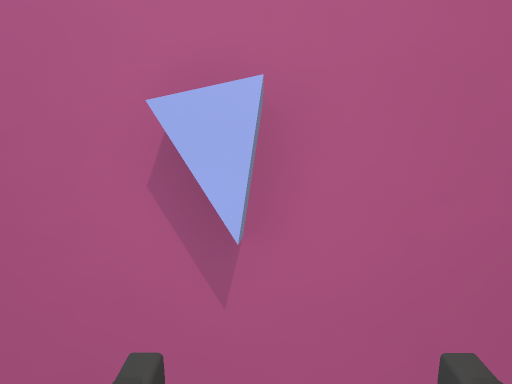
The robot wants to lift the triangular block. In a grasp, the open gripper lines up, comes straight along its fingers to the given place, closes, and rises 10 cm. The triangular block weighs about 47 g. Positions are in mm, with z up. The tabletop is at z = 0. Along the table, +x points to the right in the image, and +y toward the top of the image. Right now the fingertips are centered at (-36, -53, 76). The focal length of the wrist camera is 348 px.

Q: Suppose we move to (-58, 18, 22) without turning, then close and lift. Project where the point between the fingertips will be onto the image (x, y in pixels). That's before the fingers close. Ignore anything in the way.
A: (233, 140)

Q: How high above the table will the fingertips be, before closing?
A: 22 mm

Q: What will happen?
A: It's held firmly, and lifts cleanly.
